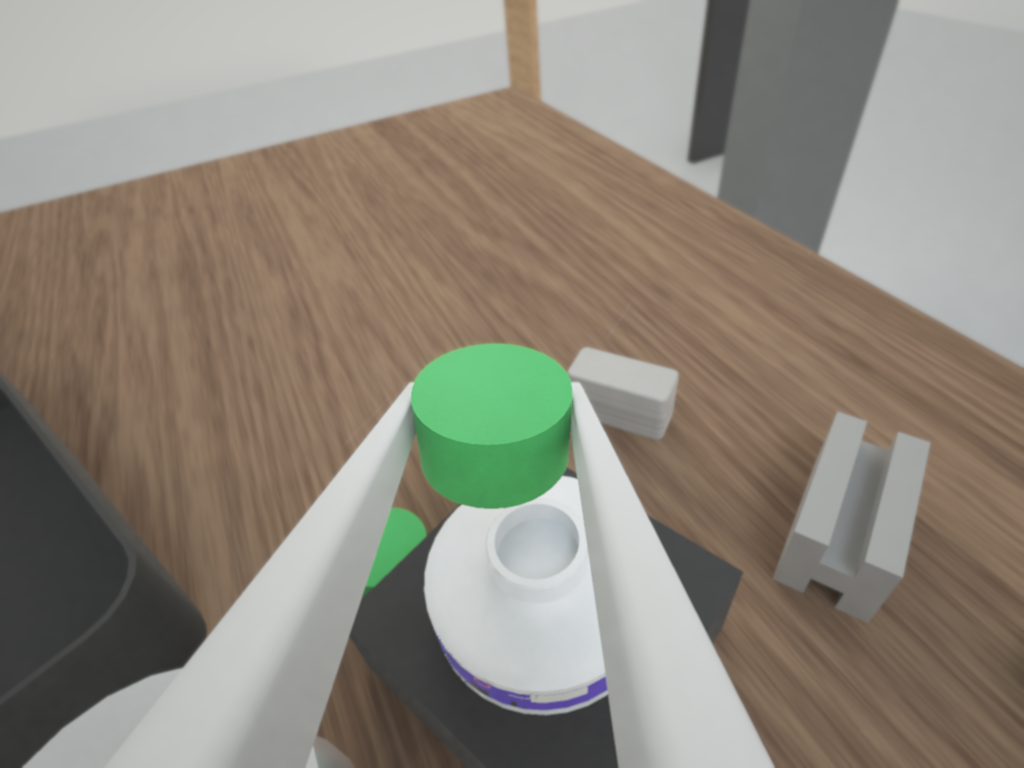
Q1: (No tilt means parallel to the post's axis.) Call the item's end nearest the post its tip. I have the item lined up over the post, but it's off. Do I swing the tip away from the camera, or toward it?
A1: Away from the camera.

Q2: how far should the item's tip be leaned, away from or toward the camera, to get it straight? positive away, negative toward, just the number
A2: +6°

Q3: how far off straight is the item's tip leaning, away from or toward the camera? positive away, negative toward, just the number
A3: -6°

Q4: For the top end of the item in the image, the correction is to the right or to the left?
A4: left

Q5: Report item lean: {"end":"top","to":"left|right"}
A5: {"end":"top","to":"right"}

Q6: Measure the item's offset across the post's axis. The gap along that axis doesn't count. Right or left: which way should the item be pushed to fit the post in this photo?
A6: It should be pushed to the right.

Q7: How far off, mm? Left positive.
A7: 8.2 mm
